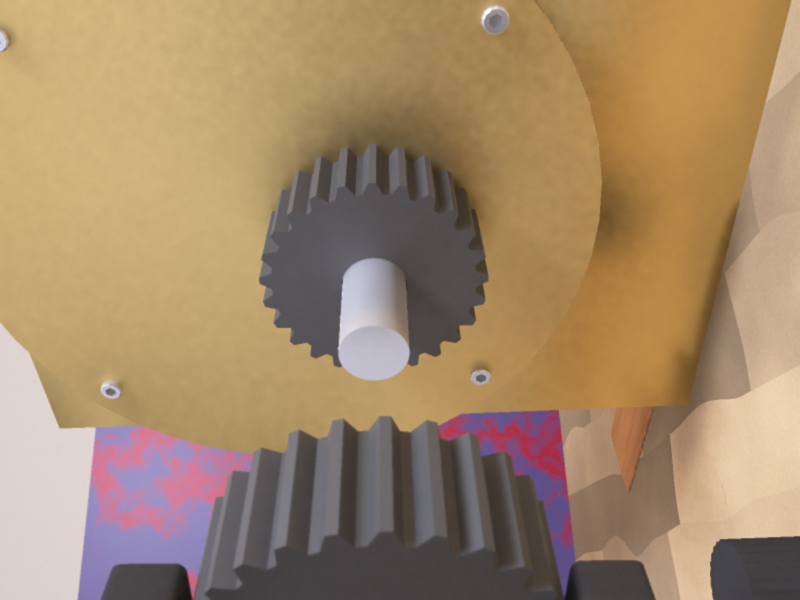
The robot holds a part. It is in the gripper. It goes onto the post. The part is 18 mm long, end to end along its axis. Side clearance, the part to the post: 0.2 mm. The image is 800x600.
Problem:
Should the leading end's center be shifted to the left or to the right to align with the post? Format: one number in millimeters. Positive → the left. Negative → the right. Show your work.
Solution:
Leading end at [379, 536], post at [373, 353]
Gap along the axis ≈ 42.2 mm
Pushed straight on, it lands at [378, 354]
Its miss has a component of 4.8 px to the right
Scale that way ≈ 5.19 px/mm
Offset = 4.8 / 5.19 = 0.9 mm
Answer: 0.9

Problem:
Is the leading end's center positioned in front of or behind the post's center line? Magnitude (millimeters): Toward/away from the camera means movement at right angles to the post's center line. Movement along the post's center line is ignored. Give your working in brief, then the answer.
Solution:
Leading end at [379, 536], post at [373, 353]
Gap along the axis ≈ 42.2 mm
Pushed straight on, it lands at [378, 354]
Its miss has a component of 0.4 px away from the viewer
Scale that way ≈ 3.99 px/mm
Offset = 0.4 / 3.99 = 0.1 mm
Answer: Behind, 0.1 mm

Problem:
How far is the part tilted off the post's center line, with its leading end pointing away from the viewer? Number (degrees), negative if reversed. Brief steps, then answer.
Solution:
Leading end at [379, 536]
10 mm back along its center line: [379, 596]
If it were straight, that would be at [379, 596]
The difference has a component of 0.0 px away from the viewer
At about 4.24 px/mm, that's 0.0 / 4.24 = 0.0 mm
Its tail end leans asin(0.0 / 10) = 0° that way
Answer: 0

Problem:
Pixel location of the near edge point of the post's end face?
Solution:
[373, 325]

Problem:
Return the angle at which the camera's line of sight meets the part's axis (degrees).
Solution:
53°

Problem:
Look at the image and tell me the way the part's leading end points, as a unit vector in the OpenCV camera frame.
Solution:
[-0.02, -0.59, 0.81]

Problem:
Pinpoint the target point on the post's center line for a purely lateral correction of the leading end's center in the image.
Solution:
[372, 535]

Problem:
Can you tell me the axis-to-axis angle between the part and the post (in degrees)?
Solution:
0°
